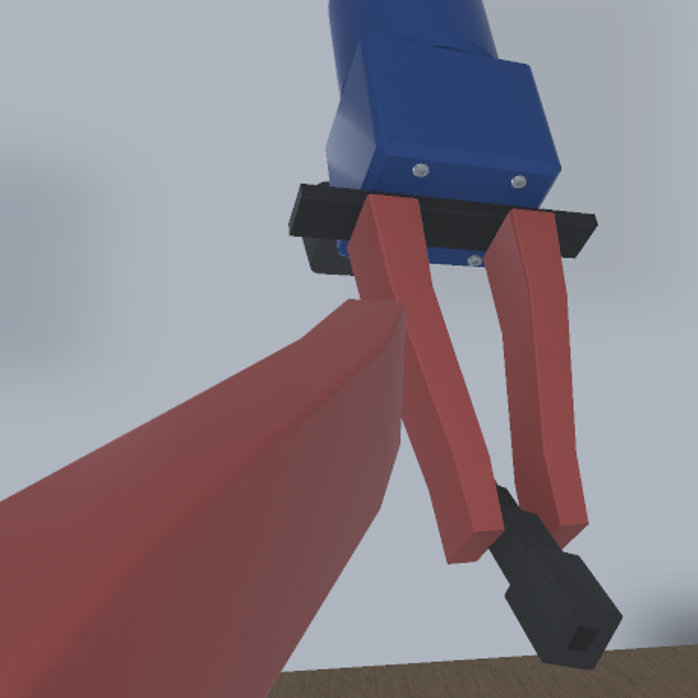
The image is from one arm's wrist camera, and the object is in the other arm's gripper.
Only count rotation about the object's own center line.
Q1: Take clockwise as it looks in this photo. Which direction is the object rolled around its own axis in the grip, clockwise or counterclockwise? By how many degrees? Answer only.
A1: Clockwise, 17.7°
